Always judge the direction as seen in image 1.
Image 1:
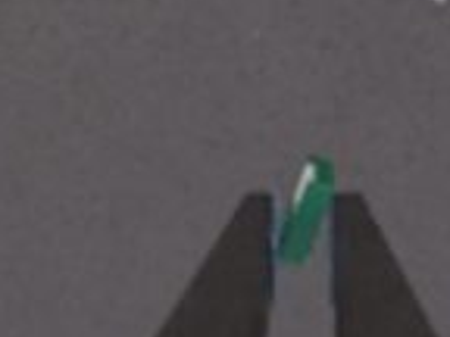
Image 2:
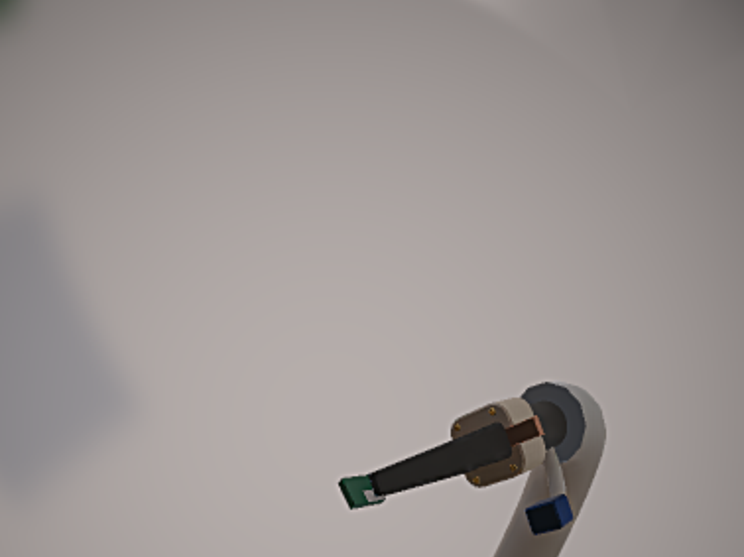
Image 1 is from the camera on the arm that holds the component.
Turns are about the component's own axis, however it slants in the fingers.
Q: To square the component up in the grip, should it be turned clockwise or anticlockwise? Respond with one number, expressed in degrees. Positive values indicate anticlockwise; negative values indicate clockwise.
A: +20

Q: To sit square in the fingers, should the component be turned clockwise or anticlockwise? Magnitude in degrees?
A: anticlockwise, 20°

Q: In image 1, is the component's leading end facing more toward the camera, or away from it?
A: away
